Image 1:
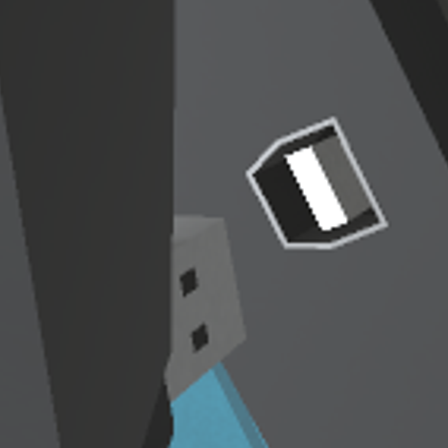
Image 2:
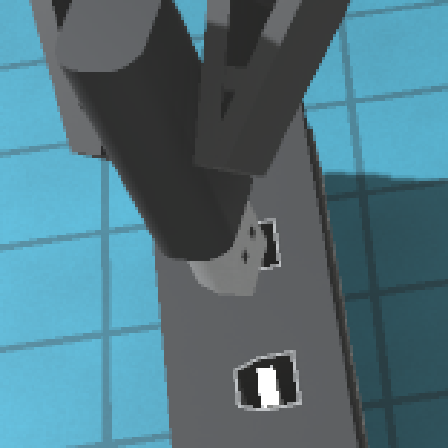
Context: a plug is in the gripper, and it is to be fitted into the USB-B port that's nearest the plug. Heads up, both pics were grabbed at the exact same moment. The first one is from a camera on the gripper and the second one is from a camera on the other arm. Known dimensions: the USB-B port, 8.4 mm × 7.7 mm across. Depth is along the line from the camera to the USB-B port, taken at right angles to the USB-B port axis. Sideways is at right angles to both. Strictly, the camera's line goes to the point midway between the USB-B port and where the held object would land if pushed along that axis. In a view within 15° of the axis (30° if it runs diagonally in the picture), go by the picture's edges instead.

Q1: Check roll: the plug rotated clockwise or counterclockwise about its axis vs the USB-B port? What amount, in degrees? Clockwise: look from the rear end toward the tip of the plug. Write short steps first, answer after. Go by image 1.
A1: Across its tip, its midline runs from (168, 215) to (192, 335)
Matched to the USB-B port, that would run from (146, 218) to (213, 332)
So it's rolled about 21° clockwise
Final answer: 21 deg clockwise
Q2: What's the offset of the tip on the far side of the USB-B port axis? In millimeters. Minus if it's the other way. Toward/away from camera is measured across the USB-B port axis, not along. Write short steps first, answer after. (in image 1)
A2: Image 1: tip at (180, 276), USB-B port at (313, 191)
Image 2: tip at (233, 268), USB-B port at (266, 383)
Let g be the gap along the axis, d the offset away from image 1's camera, and s the offset downward in image 1
s ≈ 0.8 mm
In image 1 it looks 9.6 mm out along the axis: 0.38 g + 0.93 d - 0.01 s = 9.6
In image 2 it looks 14.9 mm out along the axis: 0.61 g + 0.01 d - 0.79 s = 14.9
Solving: g = 25.5 mm, d = -0.1 mm
Final answer: -0.1
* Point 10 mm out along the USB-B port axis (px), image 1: (266, 216)
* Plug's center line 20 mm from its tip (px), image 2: (186, 172)
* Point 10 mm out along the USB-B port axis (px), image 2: (253, 338)
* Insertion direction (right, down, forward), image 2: [0.08, 0.60, 0.80]
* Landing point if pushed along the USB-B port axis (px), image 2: (267, 387)
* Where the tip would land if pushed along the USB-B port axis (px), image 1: (318, 200)
